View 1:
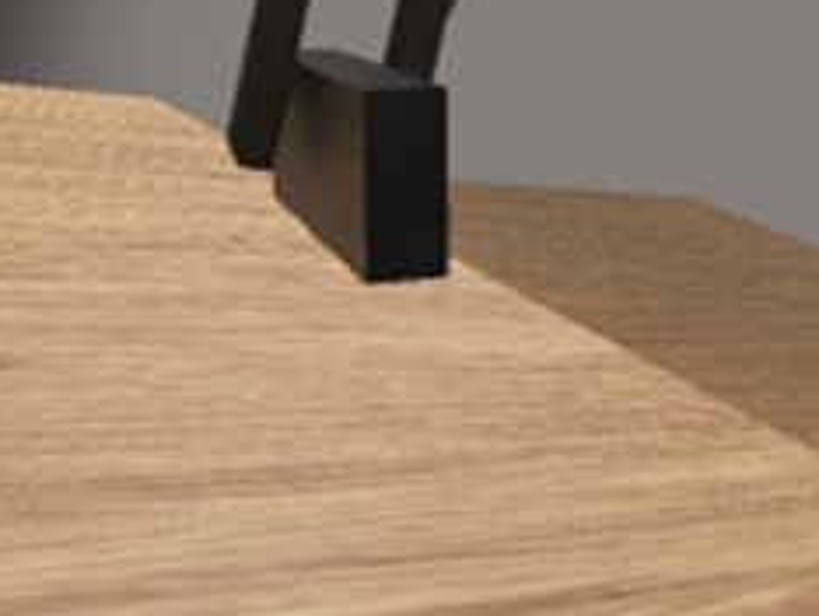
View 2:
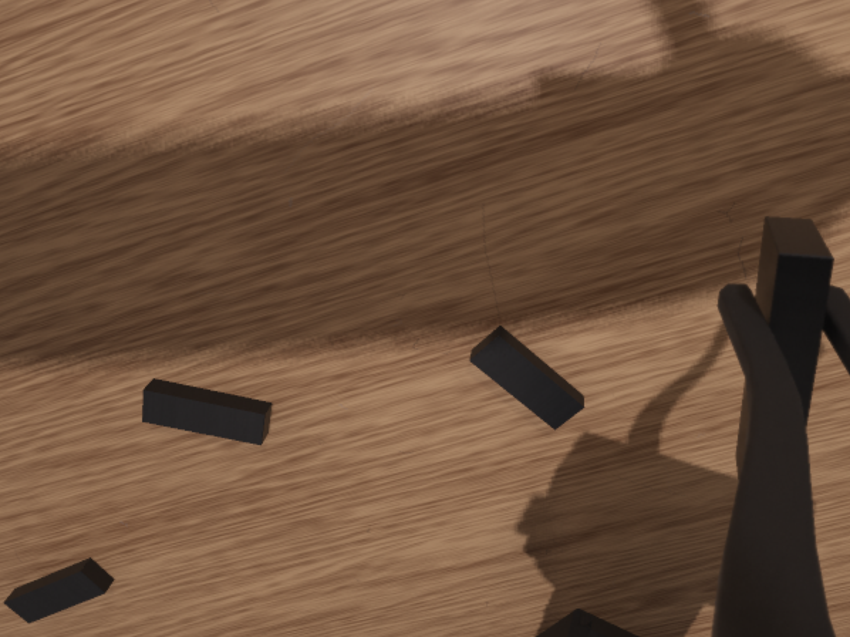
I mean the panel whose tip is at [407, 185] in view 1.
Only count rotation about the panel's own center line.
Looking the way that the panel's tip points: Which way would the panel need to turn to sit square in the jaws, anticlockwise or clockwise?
anticlockwise
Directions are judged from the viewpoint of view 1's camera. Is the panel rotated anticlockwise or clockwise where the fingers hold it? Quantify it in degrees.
11.5° anticlockwise
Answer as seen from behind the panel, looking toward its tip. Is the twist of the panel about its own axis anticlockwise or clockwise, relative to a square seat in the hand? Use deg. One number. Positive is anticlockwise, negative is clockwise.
-11.5
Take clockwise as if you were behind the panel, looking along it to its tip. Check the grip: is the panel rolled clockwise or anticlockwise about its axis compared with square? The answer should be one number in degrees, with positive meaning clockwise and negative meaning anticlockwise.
11.5
